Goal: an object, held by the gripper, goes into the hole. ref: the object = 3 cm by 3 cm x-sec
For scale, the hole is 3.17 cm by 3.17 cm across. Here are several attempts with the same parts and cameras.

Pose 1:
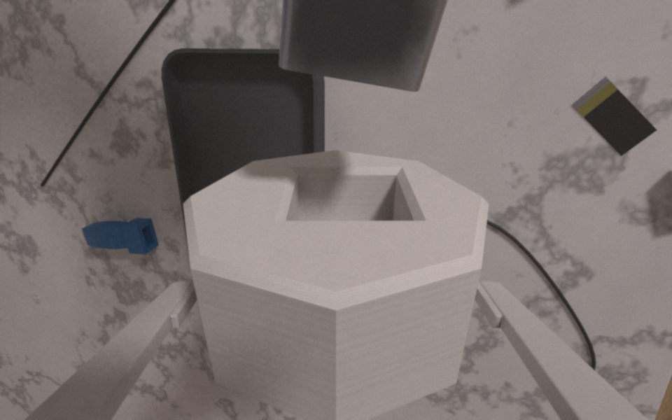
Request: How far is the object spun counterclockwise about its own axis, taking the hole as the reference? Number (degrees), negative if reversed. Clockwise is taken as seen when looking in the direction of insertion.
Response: -1
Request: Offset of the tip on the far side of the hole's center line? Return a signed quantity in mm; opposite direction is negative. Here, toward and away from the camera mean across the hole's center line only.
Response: -0.1
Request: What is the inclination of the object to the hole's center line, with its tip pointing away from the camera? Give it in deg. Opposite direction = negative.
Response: 12
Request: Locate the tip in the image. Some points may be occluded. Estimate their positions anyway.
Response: (350,57)

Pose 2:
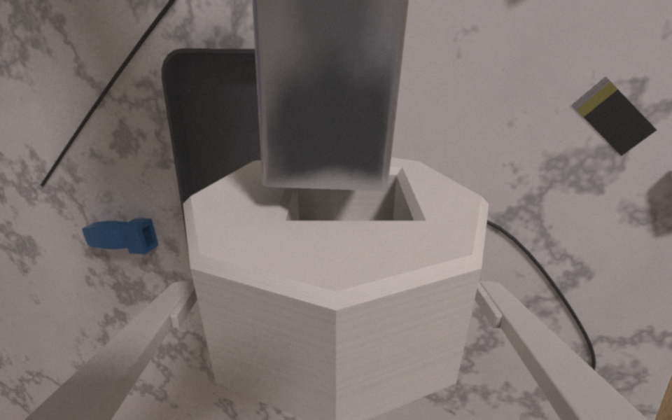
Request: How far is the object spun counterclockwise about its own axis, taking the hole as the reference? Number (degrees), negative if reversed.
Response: 0
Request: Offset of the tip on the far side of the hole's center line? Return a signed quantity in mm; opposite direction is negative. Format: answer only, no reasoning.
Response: -0.3
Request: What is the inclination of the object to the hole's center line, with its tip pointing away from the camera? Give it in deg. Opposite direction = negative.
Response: 0
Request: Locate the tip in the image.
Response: (326,166)

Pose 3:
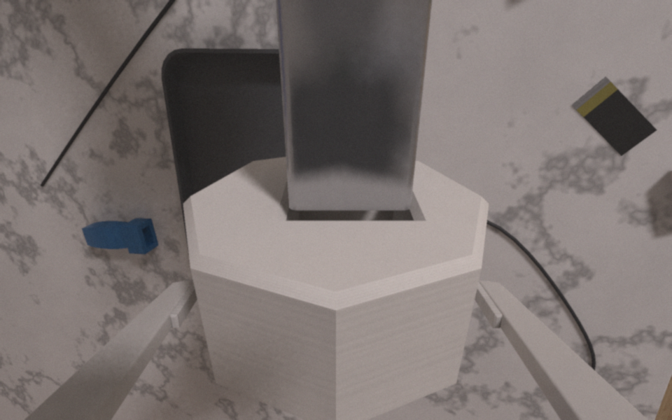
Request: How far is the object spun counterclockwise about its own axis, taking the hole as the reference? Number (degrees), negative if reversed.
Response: 0
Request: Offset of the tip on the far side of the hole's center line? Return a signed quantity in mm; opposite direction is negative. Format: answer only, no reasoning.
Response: 0.0
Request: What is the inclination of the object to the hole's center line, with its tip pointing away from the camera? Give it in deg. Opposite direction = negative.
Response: 0
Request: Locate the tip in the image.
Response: (348,185)

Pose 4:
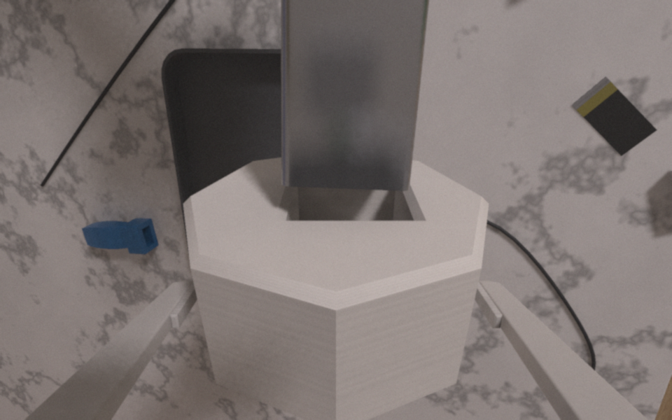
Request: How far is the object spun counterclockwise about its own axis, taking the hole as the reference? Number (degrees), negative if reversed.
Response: 0
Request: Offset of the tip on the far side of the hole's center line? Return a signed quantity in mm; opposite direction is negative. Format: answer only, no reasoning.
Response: -2.0
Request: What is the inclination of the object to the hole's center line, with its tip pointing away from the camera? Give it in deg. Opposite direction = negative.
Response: -9
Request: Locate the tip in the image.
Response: (344,174)

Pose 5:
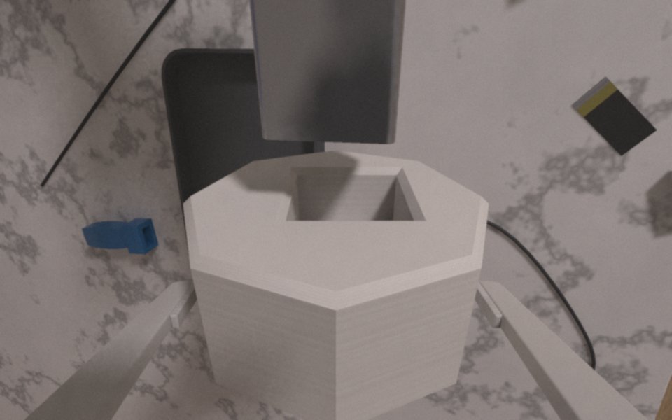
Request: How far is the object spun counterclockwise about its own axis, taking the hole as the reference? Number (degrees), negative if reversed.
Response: -7
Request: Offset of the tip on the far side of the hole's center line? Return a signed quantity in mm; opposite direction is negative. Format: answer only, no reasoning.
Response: -0.6
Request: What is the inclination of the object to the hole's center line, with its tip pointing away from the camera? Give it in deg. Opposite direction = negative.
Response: 1
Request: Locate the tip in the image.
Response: (335,123)

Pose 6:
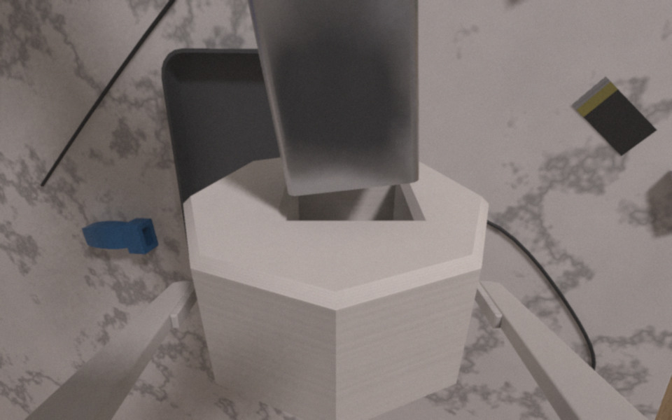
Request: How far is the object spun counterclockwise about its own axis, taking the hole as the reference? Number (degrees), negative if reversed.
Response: 1
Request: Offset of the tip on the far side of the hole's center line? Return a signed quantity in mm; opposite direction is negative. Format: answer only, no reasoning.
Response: -3.9
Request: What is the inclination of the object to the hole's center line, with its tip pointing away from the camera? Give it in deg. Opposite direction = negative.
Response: 4
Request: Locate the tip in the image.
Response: (350,162)

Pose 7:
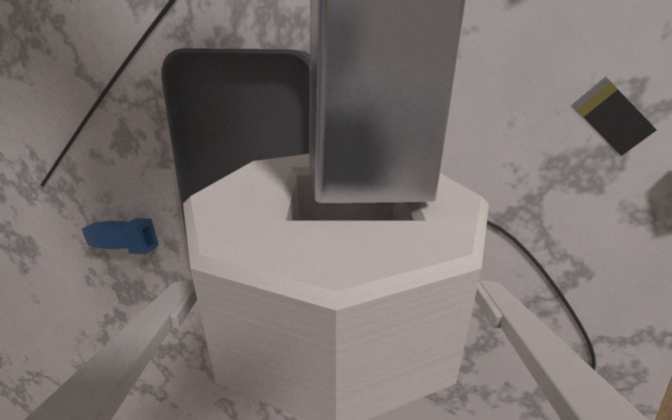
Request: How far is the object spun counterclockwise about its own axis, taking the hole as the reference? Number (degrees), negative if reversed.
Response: 7
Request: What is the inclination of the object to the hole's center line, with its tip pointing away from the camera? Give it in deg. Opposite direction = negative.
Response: -5
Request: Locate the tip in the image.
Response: (366,182)

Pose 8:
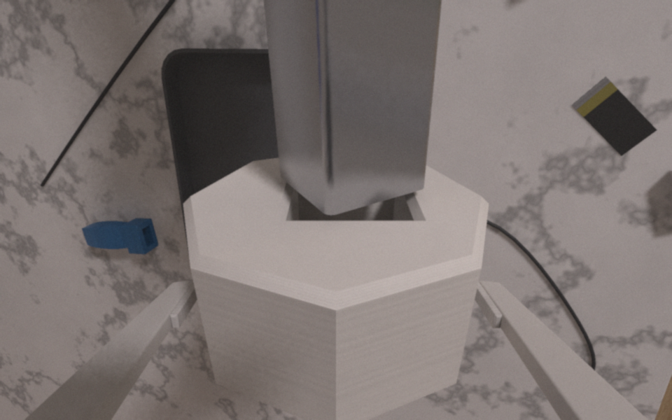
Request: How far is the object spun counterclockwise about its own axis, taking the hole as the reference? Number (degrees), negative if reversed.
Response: 30
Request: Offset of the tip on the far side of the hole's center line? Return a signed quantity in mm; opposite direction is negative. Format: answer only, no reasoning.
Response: 0.5
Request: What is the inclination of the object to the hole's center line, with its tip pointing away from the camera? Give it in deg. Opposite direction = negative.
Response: 0
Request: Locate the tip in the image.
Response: (349,181)
